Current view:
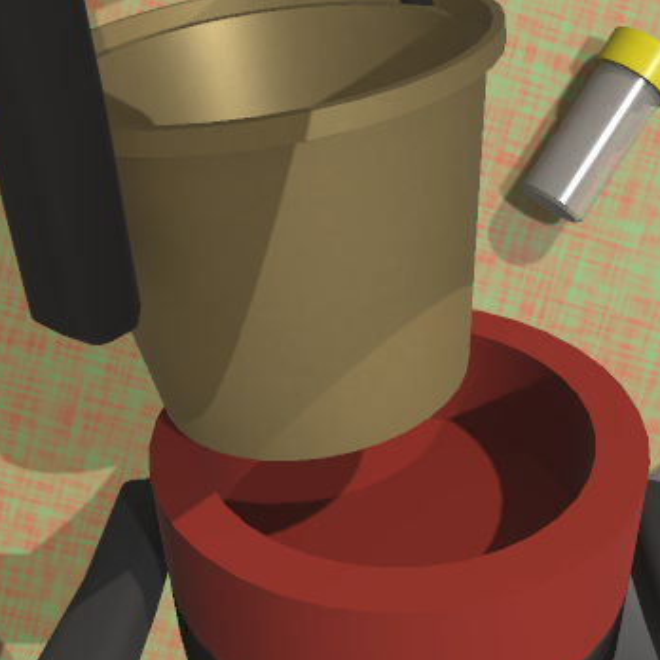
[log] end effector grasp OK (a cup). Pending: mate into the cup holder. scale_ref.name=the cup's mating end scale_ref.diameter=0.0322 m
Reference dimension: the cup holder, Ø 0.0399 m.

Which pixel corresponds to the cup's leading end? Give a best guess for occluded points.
(315, 366)
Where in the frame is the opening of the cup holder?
(397, 427)
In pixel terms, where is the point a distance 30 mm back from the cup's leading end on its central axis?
(264, 82)
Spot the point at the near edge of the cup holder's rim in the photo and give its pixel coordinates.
(409, 567)
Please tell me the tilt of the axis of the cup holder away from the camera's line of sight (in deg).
53 degrees
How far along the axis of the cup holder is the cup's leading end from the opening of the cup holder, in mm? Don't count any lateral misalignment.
4 mm
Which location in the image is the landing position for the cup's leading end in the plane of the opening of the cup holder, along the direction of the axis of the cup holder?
(317, 393)
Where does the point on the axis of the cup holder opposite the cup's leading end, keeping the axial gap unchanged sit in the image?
(397, 399)
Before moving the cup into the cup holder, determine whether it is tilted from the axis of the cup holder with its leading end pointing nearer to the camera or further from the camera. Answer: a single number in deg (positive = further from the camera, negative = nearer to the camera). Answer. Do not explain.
-2
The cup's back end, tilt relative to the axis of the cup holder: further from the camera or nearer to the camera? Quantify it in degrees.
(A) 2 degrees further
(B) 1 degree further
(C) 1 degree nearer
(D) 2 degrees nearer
A
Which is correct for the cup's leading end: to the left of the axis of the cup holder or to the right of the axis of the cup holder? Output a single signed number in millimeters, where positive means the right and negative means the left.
-8
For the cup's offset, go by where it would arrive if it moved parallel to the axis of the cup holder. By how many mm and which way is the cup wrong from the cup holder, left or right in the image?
8 mm left
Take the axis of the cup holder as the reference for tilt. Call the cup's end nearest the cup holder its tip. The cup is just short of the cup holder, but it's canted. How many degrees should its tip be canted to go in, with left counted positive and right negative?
+6°
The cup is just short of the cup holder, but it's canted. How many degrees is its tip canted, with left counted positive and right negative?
-6°
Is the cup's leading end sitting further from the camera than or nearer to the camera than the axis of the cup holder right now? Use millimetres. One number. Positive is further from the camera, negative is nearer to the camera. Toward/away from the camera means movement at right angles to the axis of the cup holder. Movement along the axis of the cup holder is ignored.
6
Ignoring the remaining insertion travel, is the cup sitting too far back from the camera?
Yes.
